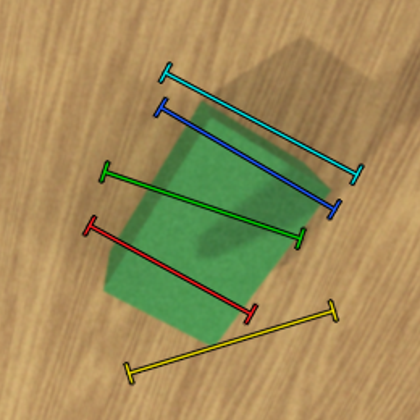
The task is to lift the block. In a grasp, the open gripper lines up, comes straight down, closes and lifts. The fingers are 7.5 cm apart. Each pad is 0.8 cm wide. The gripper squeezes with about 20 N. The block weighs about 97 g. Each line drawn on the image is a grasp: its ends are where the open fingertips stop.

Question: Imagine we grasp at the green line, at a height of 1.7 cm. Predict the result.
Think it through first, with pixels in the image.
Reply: Open fingertips: (104, 171) and (300, 238)
Way in: clear.
The fingers overlap it by 1.8 cm from their tips.
Width at the pads: 4.7 cm
Once gripped, the pads press on it about 10° from head-on.
Weight: about 97 g
Center of mass: (207, 224), 0.6 cm horizontally from the middle of where it's gripped
The pads can hold that.
Answer: It's held firmly, and lifts cleanly.
